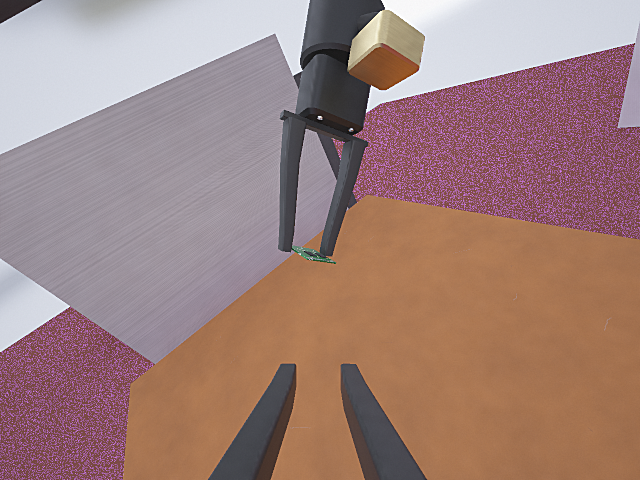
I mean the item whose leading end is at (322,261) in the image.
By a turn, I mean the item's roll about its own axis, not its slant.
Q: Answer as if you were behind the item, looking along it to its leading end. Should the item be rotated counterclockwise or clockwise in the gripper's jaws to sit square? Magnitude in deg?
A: 5° clockwise

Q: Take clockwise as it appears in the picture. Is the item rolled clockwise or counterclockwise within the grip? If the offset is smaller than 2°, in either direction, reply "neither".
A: clockwise
